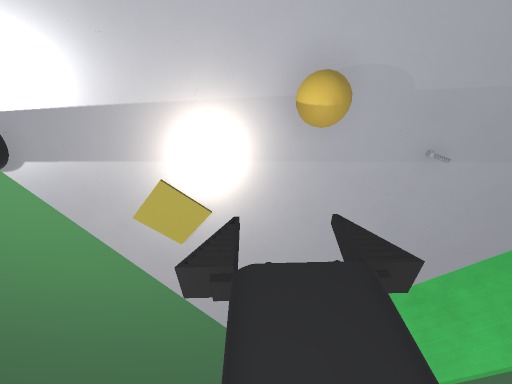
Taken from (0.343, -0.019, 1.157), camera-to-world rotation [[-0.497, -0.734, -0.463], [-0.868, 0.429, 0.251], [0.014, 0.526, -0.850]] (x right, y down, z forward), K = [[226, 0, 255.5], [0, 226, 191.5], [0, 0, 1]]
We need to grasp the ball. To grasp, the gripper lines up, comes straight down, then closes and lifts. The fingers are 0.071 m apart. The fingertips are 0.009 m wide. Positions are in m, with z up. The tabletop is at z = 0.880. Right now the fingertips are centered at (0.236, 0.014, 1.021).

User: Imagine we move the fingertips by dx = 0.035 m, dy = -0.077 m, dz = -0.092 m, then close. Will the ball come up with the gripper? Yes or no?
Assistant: No

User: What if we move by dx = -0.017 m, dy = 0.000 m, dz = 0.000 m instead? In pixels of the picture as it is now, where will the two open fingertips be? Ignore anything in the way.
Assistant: (250, 235) and (338, 233)

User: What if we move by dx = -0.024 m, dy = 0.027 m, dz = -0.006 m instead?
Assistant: (228, 247) and (309, 245)

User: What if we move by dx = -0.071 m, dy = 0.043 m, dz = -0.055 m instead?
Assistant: (242, 246) and (303, 245)

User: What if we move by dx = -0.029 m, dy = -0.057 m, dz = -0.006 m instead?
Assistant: (320, 212) and (410, 210)

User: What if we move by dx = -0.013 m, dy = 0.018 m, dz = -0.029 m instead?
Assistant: (232, 218) and (308, 216)

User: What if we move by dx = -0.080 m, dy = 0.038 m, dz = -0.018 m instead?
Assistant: (249, 276) and (317, 274)

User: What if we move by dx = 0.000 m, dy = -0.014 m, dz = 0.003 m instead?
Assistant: (255, 216) and (351, 214)

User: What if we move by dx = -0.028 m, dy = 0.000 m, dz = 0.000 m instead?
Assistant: (257, 243) and (343, 241)
